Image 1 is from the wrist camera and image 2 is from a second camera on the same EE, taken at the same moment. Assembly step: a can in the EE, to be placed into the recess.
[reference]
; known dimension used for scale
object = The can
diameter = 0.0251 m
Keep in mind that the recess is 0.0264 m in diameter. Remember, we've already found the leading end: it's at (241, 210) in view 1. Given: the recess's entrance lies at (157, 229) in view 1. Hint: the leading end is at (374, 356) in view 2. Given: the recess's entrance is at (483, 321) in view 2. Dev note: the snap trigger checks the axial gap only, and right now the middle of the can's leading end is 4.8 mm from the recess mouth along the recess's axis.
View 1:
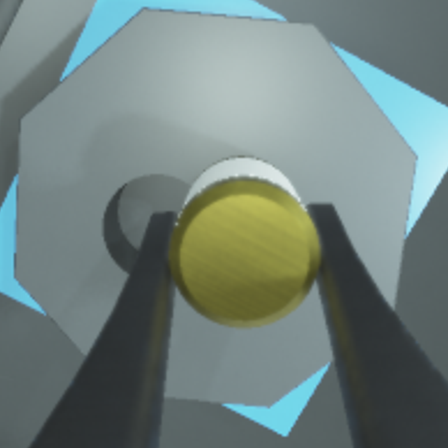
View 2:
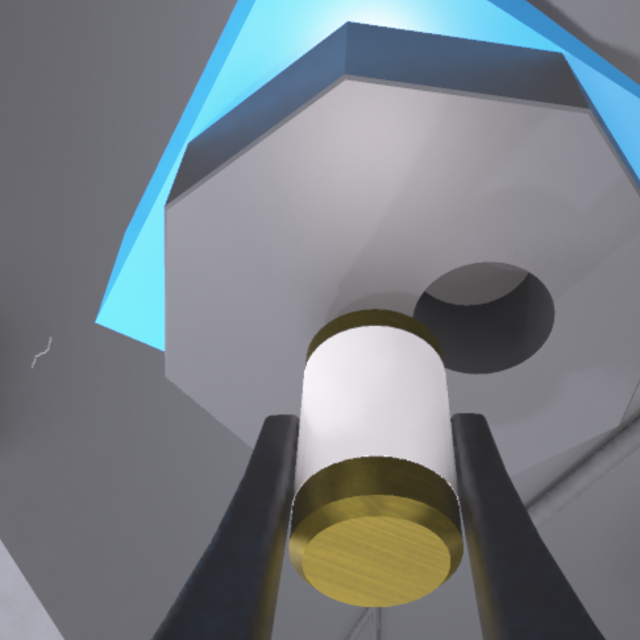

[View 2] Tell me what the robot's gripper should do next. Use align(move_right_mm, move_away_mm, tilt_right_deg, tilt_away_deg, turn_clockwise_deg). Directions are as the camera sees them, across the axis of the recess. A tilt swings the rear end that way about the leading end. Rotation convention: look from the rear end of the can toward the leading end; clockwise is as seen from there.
align(20.5, -2.2, 0, 0, 0)
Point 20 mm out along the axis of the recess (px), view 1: (146, 249)
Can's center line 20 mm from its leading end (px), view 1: (242, 228)
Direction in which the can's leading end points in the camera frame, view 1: [0.04, -0.20, 0.98]
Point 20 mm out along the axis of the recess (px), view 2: (496, 395)
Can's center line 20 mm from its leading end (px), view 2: (375, 435)
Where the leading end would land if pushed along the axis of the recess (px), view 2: (374, 340)
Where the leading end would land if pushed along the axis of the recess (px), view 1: (241, 206)
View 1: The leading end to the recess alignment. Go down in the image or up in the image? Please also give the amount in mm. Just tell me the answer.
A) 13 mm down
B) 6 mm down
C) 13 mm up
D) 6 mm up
B
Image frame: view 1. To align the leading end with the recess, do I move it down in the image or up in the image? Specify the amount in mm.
6 mm down
